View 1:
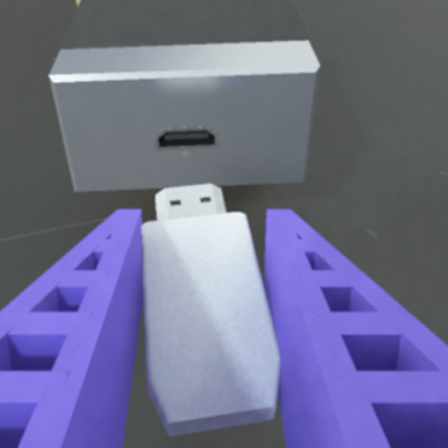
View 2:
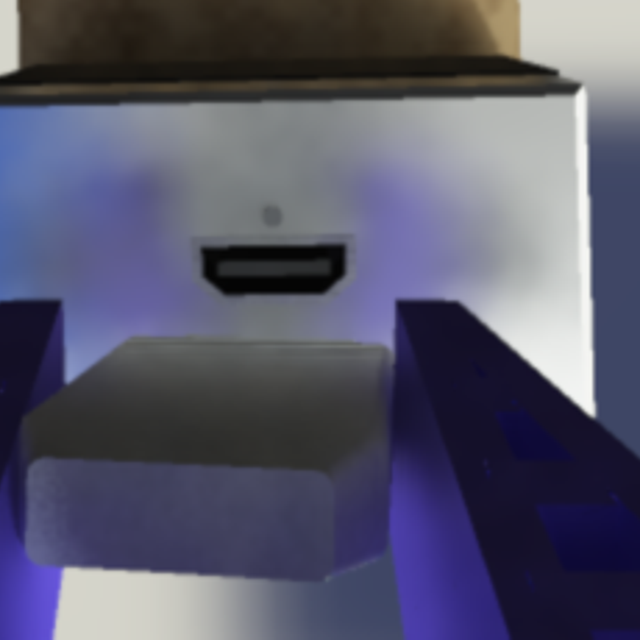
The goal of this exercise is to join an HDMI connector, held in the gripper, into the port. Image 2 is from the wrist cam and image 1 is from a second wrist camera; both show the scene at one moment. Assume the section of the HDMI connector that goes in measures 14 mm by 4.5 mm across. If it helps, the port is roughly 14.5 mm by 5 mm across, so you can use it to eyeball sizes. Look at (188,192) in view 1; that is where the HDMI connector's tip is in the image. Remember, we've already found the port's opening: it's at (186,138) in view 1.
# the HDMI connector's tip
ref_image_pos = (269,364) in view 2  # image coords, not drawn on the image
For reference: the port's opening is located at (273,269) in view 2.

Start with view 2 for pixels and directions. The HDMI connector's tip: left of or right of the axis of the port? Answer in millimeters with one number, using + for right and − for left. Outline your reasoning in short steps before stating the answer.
Tip at (269,364), port at (273,269)
Gap along the axis ≈ 22.4 mm
Pushed straight in, it lands at (270,300)
Its miss has a component of 2.9 px left
Scale that way ≈ 9.99 px/mm
Offset = 2.9 / 9.99 = 0.3 mm
So: -0.3
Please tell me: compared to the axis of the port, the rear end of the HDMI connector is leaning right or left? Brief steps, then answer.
Tip at (269,364)
30 mm back along its center line: (215,454)
If it were straight, that would be at (267,507)
The difference has a component of 52.1 px left
At about 16.65 px/mm, that's 52.1 / 16.65 = 3.1 mm
Its rear end leans asin(3.1 / 30) = 6° that way, so its tip points right
So: left
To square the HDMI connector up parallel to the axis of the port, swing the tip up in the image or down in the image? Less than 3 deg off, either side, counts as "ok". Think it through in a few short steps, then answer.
Tip at (269,364)
30 mm back along its center line: (215,454)
If it were straight, that would be at (267,507)
The difference has a component of 50.2 px up in the image
At about 16.76 px/mm, that's 50.2 / 16.76 = 3.0 mm
Its rear end leans asin(3.0 / 30) = 6° that way, so its tip points down in the image
So: up
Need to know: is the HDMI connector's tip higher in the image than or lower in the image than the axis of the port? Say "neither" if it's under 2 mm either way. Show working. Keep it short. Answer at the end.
Tip at (269,364), port at (273,269)
Gap along the axis ≈ 22.4 mm
Pushed straight in, it lands at (270,300)
Its miss has a component of 30.4 px down in the image
Scale that way ≈ 10.02 px/mm
Offset = 30.4 / 10.02 = 3.0 mm
So: lower
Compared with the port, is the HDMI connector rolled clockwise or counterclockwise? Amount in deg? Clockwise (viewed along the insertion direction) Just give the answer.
clockwise, 1 deg
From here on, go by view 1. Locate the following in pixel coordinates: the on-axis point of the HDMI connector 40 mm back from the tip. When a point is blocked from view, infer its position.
(218,399)
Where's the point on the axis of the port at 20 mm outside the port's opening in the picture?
(187,194)
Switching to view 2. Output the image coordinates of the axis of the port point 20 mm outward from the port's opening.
(273,320)
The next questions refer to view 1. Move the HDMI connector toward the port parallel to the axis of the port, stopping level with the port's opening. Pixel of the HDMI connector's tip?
(187,128)
